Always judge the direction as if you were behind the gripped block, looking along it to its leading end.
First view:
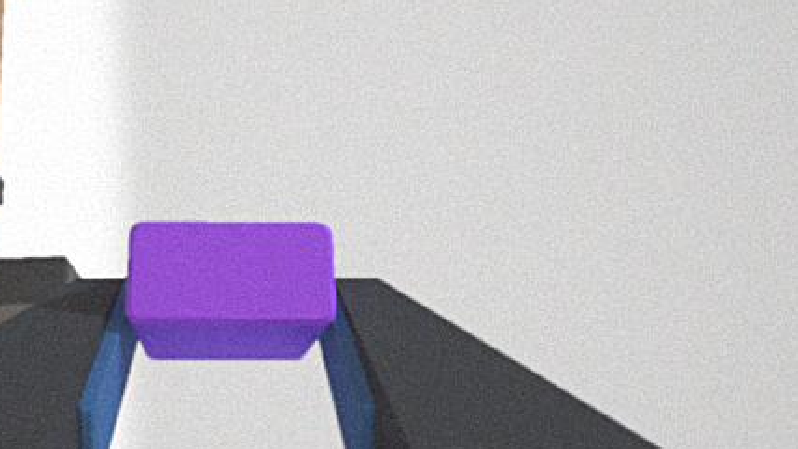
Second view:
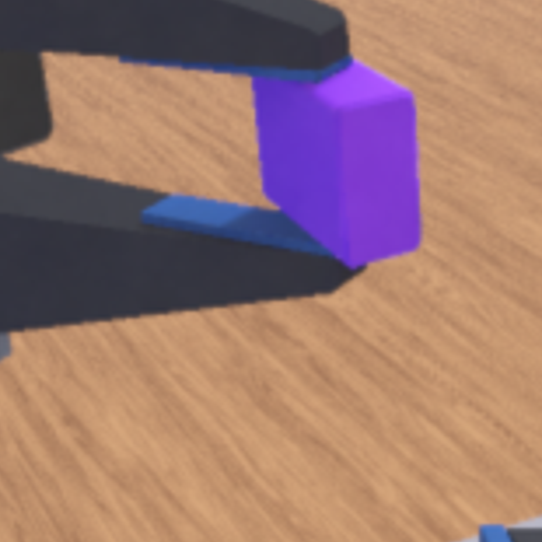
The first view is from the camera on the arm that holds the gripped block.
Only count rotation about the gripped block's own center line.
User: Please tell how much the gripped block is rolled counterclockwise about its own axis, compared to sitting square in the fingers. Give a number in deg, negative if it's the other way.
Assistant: 0
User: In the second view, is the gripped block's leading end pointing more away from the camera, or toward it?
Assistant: Toward
